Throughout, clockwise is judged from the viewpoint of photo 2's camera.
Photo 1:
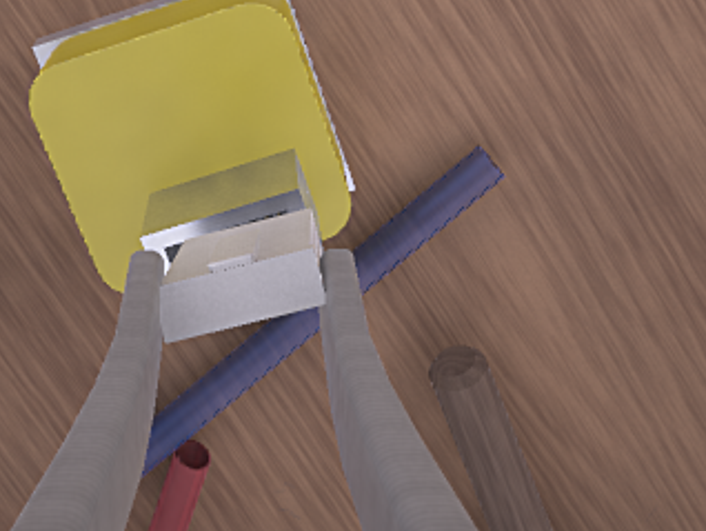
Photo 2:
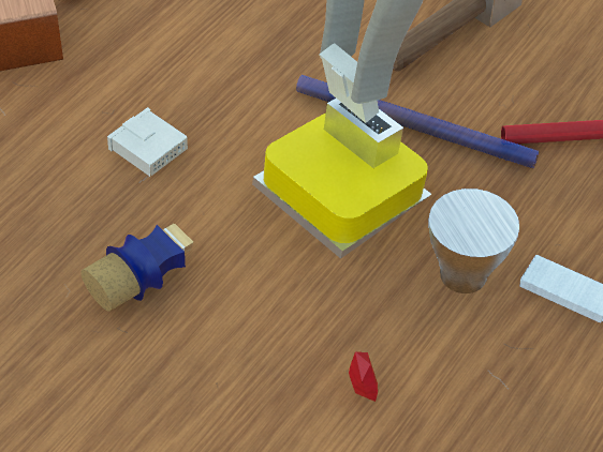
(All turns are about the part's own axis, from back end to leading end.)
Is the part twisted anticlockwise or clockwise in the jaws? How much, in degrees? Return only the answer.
Anticlockwise, 14°
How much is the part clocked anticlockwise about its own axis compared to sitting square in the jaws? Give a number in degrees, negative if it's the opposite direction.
14
